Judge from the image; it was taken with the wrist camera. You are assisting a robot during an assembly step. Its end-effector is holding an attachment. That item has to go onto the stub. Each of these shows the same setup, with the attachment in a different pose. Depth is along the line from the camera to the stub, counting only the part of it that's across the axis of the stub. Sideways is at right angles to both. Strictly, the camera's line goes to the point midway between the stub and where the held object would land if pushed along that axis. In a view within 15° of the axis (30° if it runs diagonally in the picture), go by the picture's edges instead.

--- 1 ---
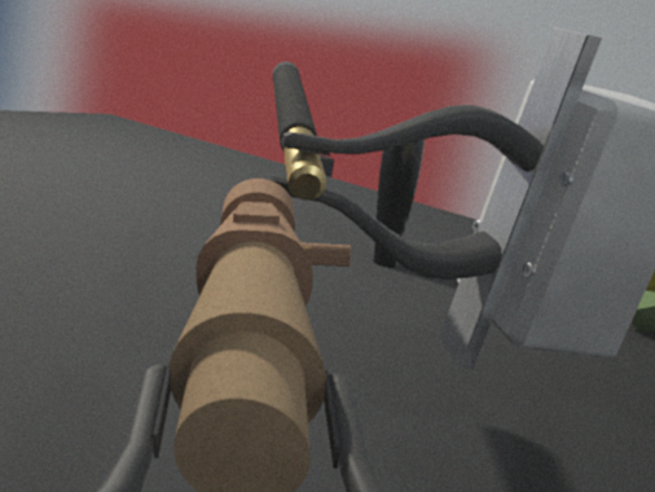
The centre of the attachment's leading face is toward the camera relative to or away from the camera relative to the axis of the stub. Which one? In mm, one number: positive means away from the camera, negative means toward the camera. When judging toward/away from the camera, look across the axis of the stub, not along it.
-1.9
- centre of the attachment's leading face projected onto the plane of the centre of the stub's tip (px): (258,184)

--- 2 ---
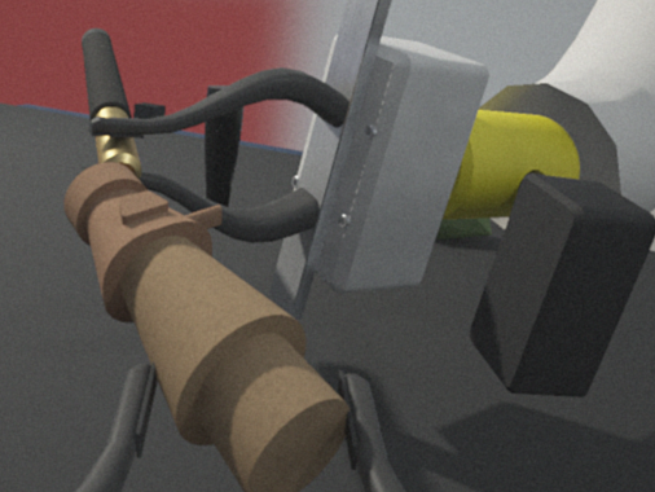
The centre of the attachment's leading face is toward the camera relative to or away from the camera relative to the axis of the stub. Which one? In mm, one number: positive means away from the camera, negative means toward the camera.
-2.3
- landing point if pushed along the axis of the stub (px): (97,171)

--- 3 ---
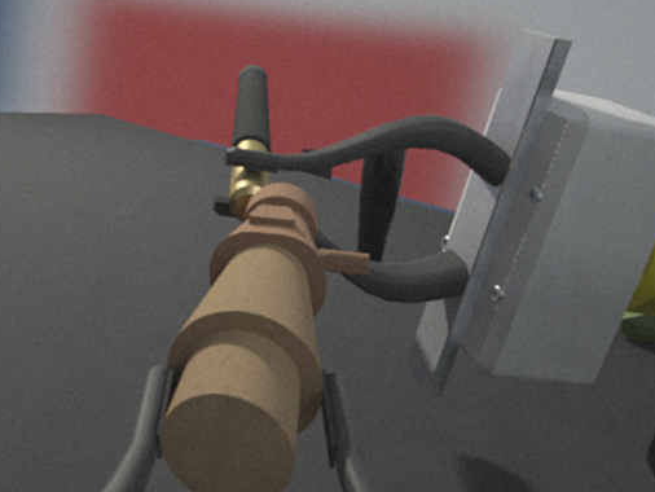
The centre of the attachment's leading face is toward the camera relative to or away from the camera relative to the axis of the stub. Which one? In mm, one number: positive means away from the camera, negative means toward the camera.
2.0
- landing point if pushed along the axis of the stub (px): (282,213)

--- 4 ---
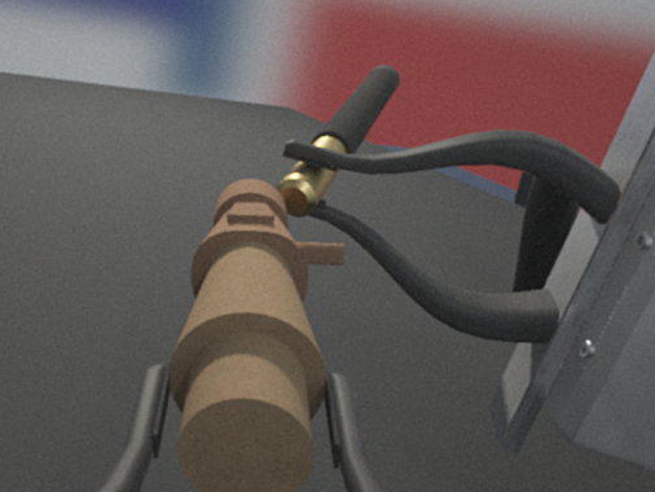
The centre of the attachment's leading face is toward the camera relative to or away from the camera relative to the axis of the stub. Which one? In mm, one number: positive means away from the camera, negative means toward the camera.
8.9
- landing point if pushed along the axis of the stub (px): (256,204)

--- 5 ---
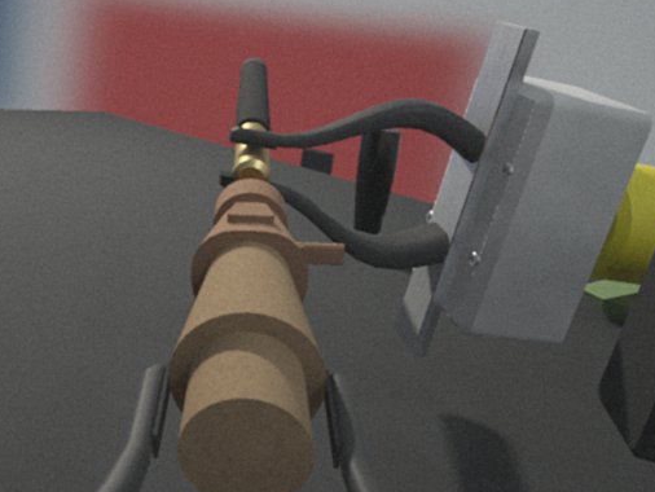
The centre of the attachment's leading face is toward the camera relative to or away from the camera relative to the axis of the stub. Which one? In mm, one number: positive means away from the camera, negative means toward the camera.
0.0
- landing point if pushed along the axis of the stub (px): (251,178)

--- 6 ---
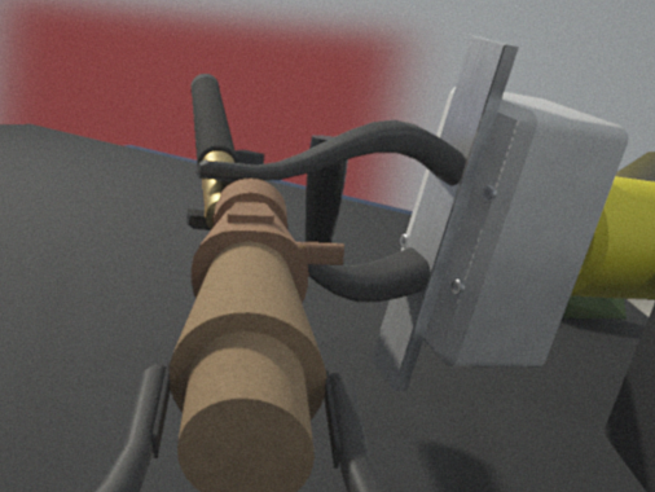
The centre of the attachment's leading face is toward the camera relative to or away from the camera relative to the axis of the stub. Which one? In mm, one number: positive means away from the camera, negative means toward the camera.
-1.7
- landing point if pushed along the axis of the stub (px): (250,209)

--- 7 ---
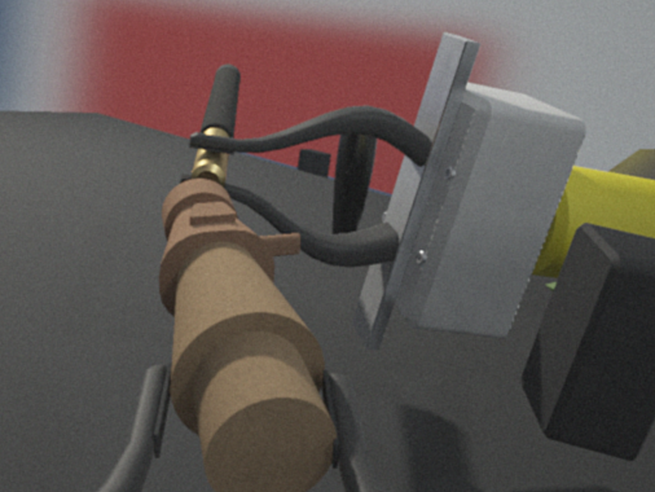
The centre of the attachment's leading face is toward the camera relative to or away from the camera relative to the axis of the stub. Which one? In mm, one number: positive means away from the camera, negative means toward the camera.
-6.4
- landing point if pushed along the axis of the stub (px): (207,163)

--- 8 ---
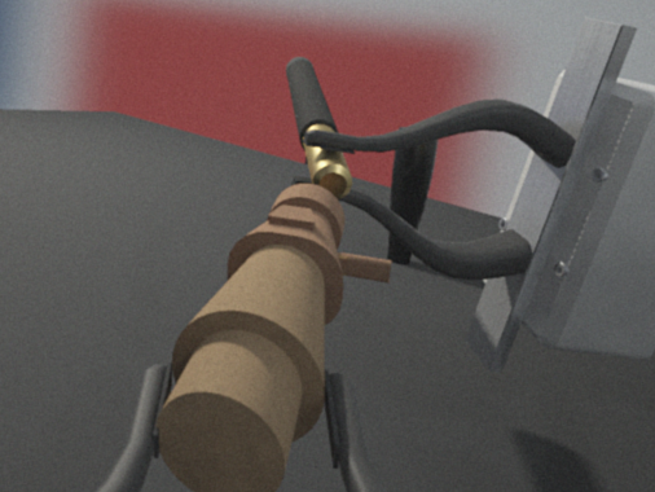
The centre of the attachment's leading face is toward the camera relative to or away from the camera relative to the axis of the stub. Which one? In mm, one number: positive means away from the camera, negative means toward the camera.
1.1
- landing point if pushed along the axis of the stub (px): (304,194)
